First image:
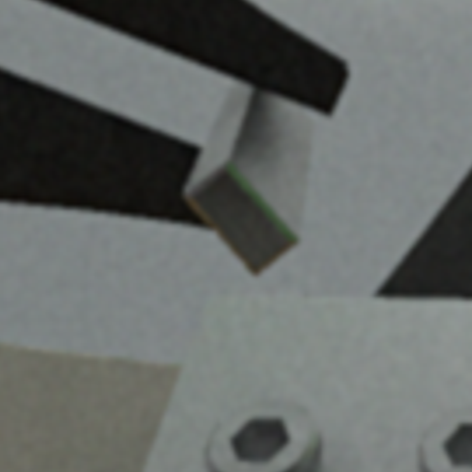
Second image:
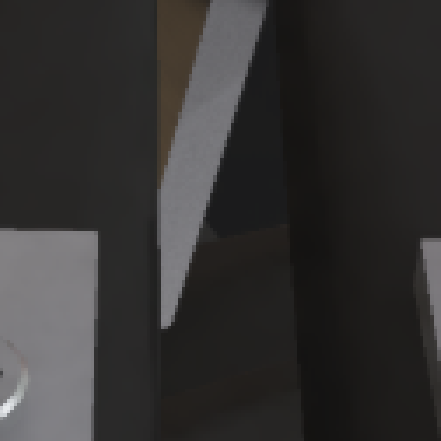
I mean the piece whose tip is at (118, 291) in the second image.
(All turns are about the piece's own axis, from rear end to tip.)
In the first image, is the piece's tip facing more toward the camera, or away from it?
toward
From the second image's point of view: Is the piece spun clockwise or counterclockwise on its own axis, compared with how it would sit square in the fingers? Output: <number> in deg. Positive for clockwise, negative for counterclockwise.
-27
